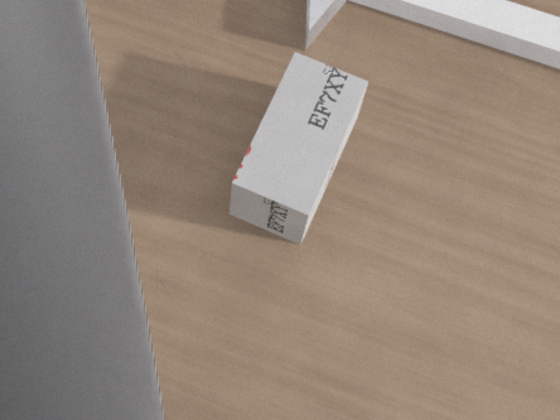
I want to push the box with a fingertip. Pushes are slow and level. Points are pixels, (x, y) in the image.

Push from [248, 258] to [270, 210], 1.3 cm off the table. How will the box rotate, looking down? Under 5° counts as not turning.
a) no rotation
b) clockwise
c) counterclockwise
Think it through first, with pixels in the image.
In the image, it goes mostly up.
The center of mass is at [297, 148]. Projected to the push's height, it's at [296, 153].
The push's line passes through the center of mass.
Pushing up, through the center of mass, slides it with almost no turn.
Answer: a
